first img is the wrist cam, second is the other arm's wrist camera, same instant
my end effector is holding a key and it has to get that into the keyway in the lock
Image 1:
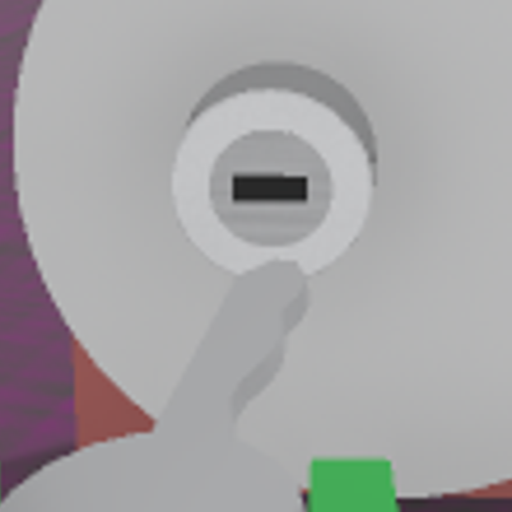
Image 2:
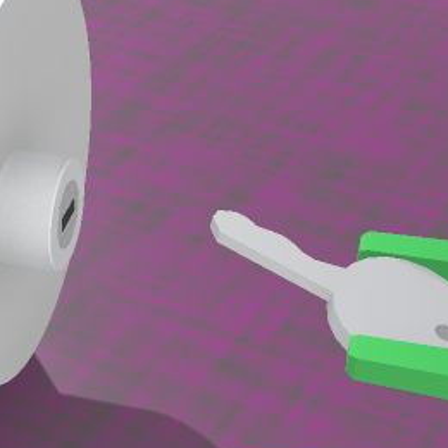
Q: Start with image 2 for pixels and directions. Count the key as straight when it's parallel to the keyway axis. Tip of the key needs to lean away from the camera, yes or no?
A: No
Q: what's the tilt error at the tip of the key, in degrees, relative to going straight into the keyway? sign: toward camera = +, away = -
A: -2.8°
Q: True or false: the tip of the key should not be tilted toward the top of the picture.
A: True
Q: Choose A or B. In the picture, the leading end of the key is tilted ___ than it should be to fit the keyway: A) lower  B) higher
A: B
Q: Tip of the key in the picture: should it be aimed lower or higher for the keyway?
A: lower
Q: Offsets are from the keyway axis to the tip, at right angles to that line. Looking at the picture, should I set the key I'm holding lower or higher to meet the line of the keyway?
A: lower
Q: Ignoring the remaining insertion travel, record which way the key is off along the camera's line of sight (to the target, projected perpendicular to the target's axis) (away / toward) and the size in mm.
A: Away, 2.5 mm
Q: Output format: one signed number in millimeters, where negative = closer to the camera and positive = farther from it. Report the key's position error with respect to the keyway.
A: 2.5
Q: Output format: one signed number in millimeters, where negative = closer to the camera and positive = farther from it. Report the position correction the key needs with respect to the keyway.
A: -2.5
